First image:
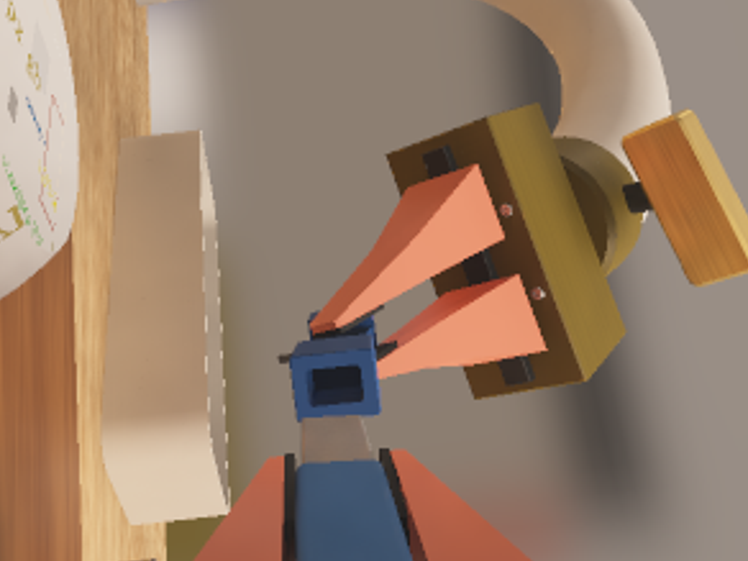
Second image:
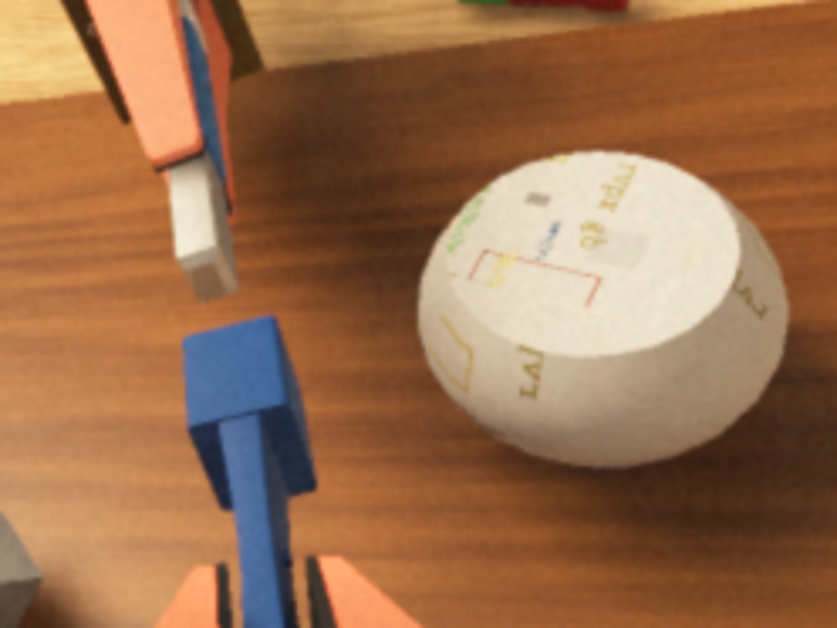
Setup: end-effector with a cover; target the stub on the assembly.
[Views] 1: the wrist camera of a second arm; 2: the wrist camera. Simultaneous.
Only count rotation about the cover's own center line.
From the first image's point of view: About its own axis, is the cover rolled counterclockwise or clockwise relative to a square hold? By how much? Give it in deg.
Clockwise, 12°
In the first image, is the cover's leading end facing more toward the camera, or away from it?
Toward
